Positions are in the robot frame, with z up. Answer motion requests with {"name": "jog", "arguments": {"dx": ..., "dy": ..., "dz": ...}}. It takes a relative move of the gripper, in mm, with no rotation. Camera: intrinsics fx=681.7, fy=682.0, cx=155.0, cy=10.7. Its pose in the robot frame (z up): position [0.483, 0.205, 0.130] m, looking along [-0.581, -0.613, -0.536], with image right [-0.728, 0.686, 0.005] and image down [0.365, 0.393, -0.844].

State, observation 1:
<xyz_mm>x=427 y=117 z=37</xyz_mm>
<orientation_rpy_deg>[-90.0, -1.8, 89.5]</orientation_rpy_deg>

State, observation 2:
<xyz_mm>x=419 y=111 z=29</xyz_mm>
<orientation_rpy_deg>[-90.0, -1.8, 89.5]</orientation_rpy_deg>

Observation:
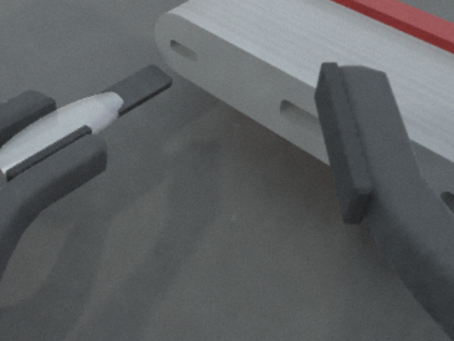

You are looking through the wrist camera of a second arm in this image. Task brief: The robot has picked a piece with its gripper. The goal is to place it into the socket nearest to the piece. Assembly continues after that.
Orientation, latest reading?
[-90.0, -1.8, 89.5]
